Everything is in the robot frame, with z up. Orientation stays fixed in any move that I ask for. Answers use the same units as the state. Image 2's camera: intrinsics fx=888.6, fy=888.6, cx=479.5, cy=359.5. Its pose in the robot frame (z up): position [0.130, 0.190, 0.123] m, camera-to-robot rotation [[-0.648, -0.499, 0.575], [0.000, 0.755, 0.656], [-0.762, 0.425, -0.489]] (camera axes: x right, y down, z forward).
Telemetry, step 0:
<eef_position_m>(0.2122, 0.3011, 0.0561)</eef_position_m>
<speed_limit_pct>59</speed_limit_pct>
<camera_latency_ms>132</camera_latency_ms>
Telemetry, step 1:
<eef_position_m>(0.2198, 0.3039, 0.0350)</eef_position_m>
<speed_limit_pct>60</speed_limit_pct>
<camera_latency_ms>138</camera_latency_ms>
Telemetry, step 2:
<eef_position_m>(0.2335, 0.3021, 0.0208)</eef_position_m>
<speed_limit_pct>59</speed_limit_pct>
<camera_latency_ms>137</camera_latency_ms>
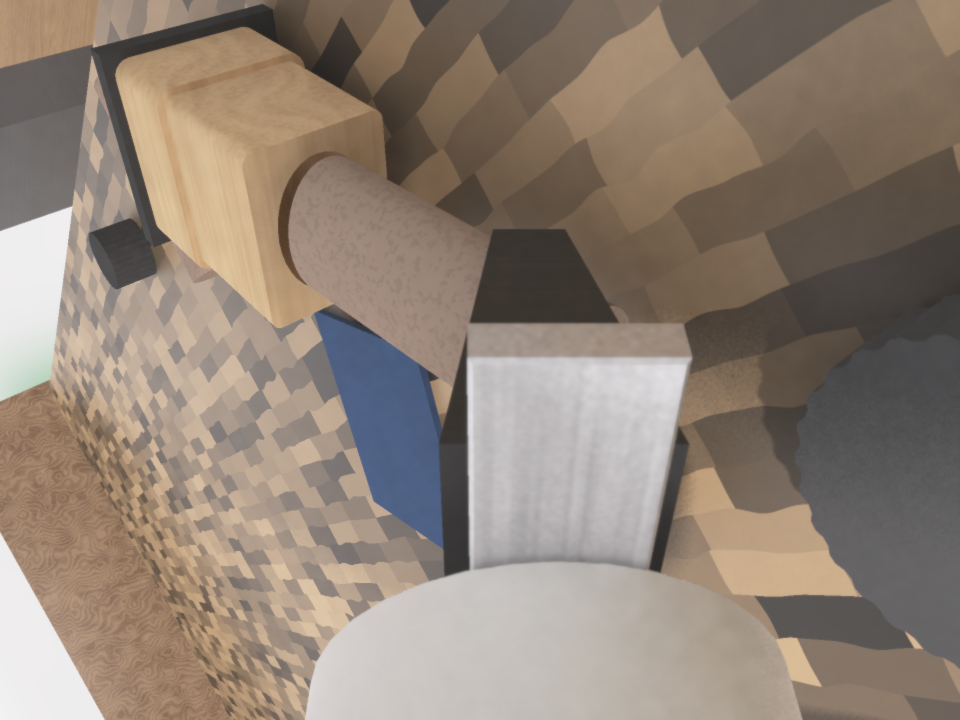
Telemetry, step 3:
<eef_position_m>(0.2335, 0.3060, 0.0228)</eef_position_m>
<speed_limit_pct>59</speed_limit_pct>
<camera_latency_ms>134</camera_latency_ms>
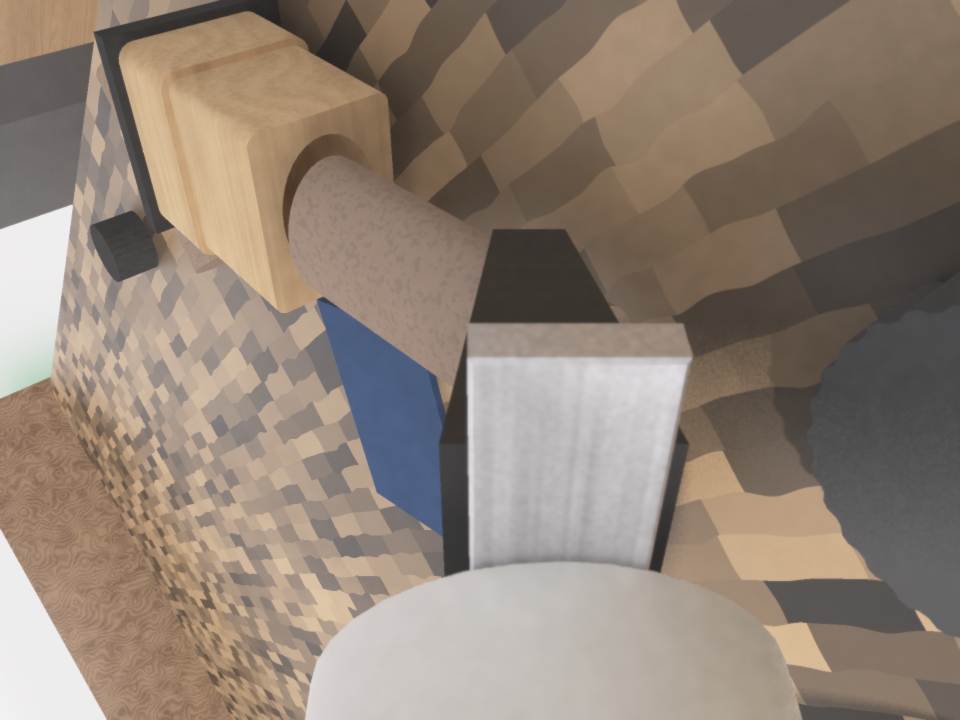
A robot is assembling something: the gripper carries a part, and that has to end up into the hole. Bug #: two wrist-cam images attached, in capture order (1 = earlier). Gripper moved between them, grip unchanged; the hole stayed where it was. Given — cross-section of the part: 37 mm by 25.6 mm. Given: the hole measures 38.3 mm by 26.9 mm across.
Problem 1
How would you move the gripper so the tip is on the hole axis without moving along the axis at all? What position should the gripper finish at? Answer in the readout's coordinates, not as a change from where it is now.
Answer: (0.2335, 0.3055, 0.0186)
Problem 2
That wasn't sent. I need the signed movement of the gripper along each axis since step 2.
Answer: (0.0000, 0.0039, 0.0020)
